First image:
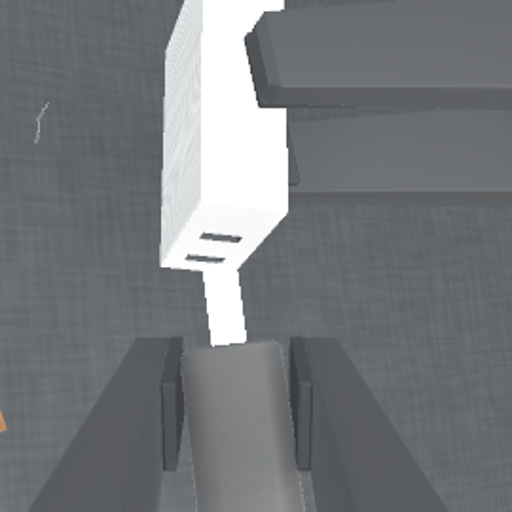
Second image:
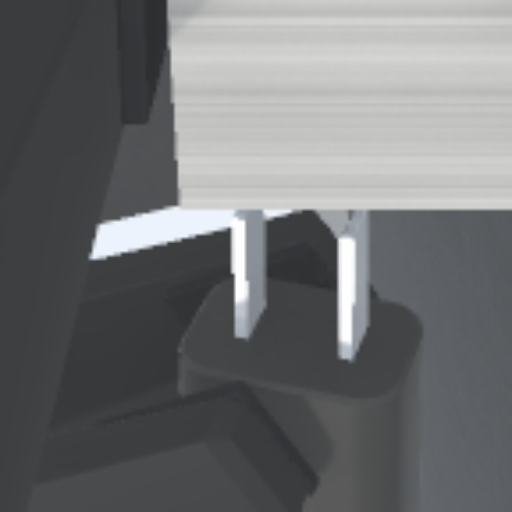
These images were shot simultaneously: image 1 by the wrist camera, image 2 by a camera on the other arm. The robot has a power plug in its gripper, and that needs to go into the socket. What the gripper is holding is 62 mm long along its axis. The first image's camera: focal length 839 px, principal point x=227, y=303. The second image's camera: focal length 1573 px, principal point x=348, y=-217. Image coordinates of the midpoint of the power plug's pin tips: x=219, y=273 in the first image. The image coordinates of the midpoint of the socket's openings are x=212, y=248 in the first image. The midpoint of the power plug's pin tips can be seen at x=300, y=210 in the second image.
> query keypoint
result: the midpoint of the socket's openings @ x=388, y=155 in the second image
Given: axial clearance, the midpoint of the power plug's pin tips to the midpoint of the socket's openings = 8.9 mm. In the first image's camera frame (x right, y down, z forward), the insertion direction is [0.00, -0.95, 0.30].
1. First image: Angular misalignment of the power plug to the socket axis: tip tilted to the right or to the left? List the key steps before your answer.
Tip at x=219, y=273
30 mm back along its center line: x=239, y=427
If it were straight, that would be at x=219, y=427
The difference has a component of 20.1 px to the right
At about 5.43 px/mm, that's 20.1 / 5.43 = 3.7 mm
Its back end leans asin(3.7 / 30) = 7° that way, so its tip points to the left
Answer: Left

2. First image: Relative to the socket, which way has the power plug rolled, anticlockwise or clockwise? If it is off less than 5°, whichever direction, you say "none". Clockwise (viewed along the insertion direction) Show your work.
Across its tip, its midline runs from x=203, y=275 to x=235, y=271
Matched to the socket, that would run from x=204, y=274 to x=235, y=273
So it's rolled about 17° anticlockwise
Answer: Anticlockwise

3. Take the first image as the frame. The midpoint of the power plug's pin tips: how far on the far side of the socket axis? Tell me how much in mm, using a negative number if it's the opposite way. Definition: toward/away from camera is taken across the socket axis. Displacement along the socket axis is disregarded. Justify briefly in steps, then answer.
The first image: tip at x=219, y=273, socket at x=212, y=248
The second image: tip at x=300, y=210, socket at x=388, y=155
Let g be the gap along the axis, d the offset away from the first image's camera, and s the offset to the right in the first image
s ≈ 1.4 mm
In the first image it looks 4.8 mm out along the axis: 0.93 g + 0.36 d = 4.8
In the second image it looks -9.8 mm across the axis (right is positive): 0.97 d - 0.23 s = -9.8
Solving: g = 8.9 mm, d = -9.8 mm
Answer: -9.8

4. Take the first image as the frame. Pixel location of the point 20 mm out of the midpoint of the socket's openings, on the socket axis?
x=212, y=341

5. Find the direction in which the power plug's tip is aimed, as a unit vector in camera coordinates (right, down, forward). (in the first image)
[-0.12, -0.96, 0.26]

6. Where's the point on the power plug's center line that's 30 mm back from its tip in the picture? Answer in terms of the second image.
x=303, y=423

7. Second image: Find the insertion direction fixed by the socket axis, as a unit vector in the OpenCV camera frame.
[0.00, -0.89, -0.45]

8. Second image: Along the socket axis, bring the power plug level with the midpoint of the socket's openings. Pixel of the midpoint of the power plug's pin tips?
x=299, y=148

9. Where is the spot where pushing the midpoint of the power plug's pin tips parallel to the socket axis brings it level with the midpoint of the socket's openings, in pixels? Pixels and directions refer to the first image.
x=219, y=230

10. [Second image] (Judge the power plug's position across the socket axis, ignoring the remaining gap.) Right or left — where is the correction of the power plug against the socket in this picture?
Right

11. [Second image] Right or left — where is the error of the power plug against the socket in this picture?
Left
